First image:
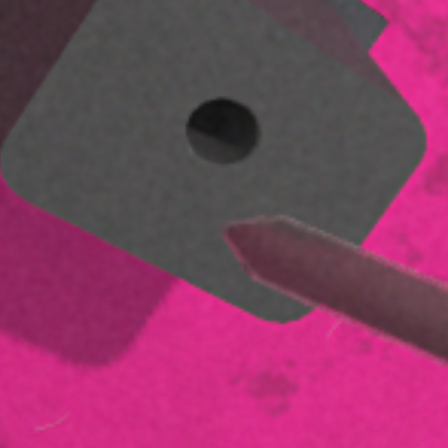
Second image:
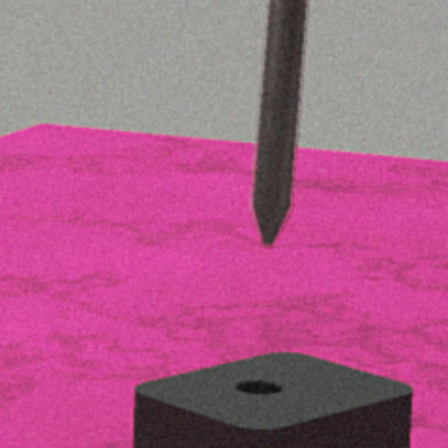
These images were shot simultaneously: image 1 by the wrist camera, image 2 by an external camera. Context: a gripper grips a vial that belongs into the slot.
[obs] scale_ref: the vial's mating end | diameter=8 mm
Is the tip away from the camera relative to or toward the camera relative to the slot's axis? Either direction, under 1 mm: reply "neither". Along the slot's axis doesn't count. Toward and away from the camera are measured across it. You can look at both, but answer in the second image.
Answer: toward

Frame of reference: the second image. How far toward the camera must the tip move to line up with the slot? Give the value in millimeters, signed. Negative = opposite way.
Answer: -4.2

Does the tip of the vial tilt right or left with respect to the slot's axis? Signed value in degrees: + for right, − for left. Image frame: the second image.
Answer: -3

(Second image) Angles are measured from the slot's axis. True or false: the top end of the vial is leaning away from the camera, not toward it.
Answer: True

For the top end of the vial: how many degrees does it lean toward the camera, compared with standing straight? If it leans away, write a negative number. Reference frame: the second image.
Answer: -29°
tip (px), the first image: [228, 230]
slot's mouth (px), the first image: [222, 133]
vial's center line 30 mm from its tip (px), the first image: [416, 312]
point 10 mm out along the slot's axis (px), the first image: [237, 161]
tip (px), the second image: [267, 247]
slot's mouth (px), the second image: [259, 387]
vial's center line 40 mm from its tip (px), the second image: [284, 40]
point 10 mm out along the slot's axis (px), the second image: [261, 335]
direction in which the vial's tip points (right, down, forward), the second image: [-0.10, 0.97, -0.23]
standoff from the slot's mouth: 27.6 mm
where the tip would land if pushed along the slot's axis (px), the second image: [262, 393]
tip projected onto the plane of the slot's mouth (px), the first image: [189, 144]

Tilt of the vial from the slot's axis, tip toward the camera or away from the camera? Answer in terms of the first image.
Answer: toward
